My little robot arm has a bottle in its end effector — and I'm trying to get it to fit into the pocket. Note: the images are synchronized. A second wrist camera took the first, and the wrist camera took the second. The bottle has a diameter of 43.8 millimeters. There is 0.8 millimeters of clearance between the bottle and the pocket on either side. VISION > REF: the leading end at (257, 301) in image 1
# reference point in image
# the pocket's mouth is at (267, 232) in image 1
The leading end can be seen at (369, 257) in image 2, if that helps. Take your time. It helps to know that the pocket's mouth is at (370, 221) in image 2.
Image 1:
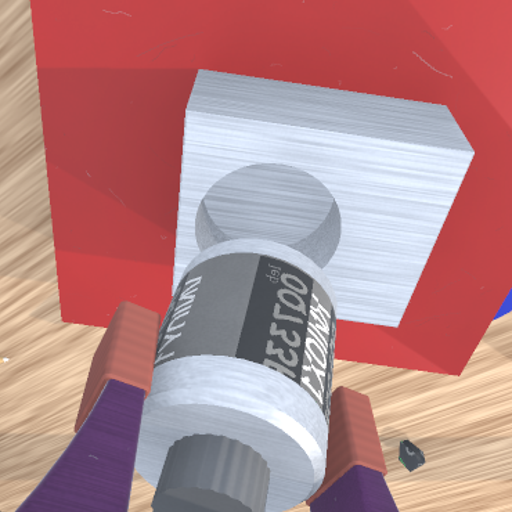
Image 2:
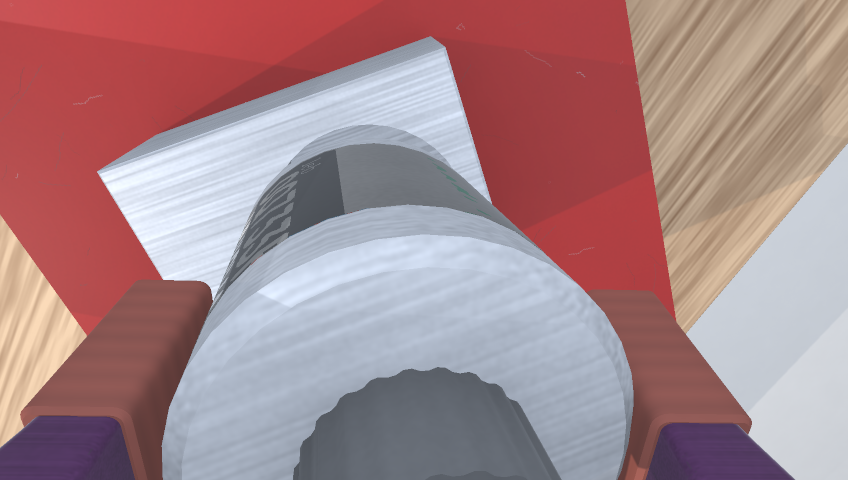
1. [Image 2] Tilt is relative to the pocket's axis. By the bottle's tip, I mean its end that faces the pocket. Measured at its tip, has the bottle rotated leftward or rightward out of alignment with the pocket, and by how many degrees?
Leftward, 5°
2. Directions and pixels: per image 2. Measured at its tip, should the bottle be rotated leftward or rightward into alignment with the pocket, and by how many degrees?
Rightward, 5°
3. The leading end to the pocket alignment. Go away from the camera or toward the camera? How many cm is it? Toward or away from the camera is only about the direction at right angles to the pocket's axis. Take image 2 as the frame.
away, 0.5 cm
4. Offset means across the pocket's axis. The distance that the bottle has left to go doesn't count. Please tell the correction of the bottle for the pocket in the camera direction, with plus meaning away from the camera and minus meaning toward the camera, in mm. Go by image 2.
+5 mm
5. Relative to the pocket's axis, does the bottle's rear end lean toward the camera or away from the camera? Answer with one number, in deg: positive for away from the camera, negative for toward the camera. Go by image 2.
-5
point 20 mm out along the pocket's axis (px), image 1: (266, 269)
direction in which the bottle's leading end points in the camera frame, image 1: [0.20, -0.67, 0.71]
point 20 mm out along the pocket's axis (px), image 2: (369, 258)
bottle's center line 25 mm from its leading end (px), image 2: (383, 321)
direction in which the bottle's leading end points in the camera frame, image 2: [-0.18, -0.33, 0.93]
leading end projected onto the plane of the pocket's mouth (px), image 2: (371, 202)
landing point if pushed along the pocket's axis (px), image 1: (259, 243)
